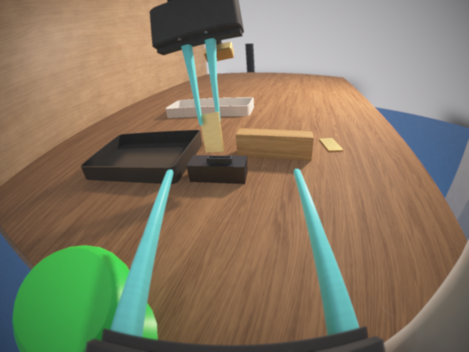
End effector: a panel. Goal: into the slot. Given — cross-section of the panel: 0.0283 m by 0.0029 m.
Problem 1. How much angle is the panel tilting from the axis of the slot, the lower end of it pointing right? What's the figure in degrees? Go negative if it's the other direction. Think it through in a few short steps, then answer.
Lower end at [214, 151]
50 mm back along its center line: [209, 113]
If it were straight, that would be at [210, 114]
The difference has a component of 1.4 px left
At about 0.82 px/mm, that's 1.4 / 0.82 = 1.7 mm
Its top leans asin(1.7 / 50) = 2° that way, so its lower end points right
So: 2

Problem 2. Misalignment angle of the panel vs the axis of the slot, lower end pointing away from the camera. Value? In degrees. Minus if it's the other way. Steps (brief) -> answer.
If it were straight, the panel would be seen about 64° from end-on
It's seen about 81° from end-on
Its top leans 81 - 64 = 17° farther from the camera, so its lower end points closer to the camera
So: -17

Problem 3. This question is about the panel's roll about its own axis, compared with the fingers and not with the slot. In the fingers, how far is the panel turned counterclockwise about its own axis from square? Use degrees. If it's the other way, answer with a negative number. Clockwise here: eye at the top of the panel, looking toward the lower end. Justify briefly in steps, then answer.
Across its lower end, its midline runs from [206, 152] to [224, 151]
Square in the fingers, that would run from [204, 153] to [225, 150]
So it's rolled about 20° clockwise
So: -20

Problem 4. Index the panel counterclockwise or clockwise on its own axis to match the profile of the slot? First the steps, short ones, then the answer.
Across its lower end, its midline runs from [206, 152] to [224, 151]
Matched to the slot, that would run from [204, 153] to [225, 150]
So it's rolled about 20° clockwise
So: counterclockwise
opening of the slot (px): [219, 156]
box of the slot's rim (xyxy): [208, 156, 230, 157]
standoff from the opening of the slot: 7.6 mm
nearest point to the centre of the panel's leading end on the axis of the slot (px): [218, 151]
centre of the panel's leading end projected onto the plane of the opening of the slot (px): [215, 157]
